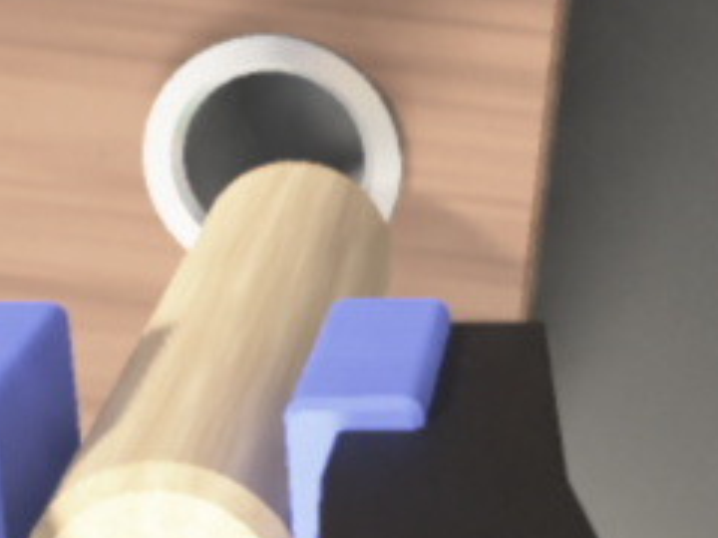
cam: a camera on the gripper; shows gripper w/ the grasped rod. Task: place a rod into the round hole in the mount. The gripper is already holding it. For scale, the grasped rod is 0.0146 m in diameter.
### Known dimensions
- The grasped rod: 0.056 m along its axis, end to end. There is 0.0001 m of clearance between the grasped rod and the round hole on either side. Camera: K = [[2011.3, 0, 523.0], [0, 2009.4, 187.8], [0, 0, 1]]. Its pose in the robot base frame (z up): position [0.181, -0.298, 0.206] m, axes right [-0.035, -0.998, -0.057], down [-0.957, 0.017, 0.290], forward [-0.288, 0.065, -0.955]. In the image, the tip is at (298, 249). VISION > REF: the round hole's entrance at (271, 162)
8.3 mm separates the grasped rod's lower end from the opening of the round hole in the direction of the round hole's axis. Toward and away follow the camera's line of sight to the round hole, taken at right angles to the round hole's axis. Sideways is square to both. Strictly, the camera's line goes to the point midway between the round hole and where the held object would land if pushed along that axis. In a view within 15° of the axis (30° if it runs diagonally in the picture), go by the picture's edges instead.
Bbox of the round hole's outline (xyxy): [180, 72, 363, 249]
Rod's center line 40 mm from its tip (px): (213, 469)
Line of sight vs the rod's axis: 20°
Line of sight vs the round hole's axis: 19°
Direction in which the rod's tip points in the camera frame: [0.02, -0.29, 0.96]
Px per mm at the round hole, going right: 12.5
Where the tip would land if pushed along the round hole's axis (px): (315, 216)

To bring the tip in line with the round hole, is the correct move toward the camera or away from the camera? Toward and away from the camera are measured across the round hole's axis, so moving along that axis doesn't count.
Toward

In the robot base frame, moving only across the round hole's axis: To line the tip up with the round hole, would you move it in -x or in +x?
+x

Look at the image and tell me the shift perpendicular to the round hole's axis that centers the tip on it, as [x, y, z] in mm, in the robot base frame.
[4.6, 3.3, 0.0]

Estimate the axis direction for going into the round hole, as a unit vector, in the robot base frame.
[0.00, 0.00, -1.00]

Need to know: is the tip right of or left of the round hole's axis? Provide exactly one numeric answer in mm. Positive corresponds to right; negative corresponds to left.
+5.2

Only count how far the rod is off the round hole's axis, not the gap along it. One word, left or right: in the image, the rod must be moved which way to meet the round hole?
left

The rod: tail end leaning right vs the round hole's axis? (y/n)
Yes

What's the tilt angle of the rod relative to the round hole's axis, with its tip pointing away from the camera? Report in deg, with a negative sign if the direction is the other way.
+1
